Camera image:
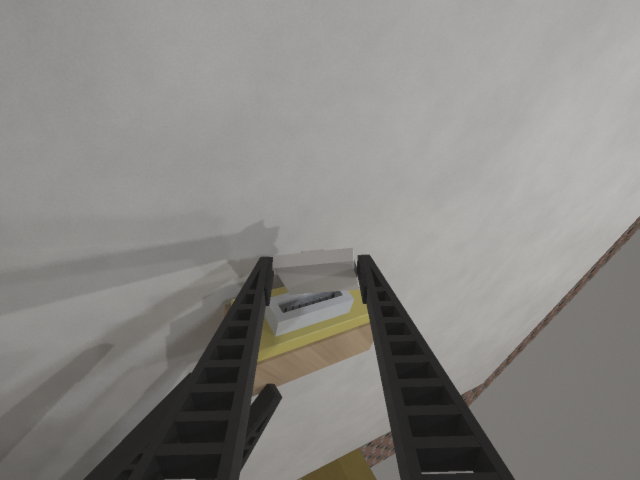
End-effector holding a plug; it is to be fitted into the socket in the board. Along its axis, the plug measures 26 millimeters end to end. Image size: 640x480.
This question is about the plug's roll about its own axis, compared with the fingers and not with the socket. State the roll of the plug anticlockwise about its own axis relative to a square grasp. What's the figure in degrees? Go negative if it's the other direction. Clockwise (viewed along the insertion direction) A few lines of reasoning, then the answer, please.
Across its leading end, its midline runs from [290, 289] to [360, 283]
Square in the fingers, that would run from [290, 291] to [360, 281]
So it's rolled about 4° clockwise
=> -4
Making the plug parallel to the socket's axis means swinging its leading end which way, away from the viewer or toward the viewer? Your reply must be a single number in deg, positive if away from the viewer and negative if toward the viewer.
-19
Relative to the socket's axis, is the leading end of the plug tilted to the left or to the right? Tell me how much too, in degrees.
right, 22 degrees
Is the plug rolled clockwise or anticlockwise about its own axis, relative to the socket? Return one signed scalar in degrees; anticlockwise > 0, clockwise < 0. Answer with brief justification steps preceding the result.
Across its leading end, its midline runs from [290, 289] to [360, 283]
Matched to the socket, that would run from [293, 306] to [354, 267]
So it's rolled about 33° clockwise
=> -33
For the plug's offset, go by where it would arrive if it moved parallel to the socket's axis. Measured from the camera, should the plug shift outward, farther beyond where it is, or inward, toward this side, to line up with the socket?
Outward
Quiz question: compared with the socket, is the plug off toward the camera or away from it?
Toward it
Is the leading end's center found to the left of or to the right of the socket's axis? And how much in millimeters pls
right, 4.8 mm
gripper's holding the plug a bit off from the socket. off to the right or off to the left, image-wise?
to the right
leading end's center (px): [324, 286]
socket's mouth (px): [311, 299]
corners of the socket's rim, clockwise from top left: [277, 303], [336, 286], [343, 295], [282, 313]
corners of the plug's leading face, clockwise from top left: [290, 283], [360, 277], [360, 289], [289, 295]
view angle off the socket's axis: 43 degrees
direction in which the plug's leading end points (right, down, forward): [0.24, 0.60, 0.77]
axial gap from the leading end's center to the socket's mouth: 12.8 mm
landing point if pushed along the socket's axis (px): [319, 303]
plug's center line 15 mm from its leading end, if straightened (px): [331, 265]
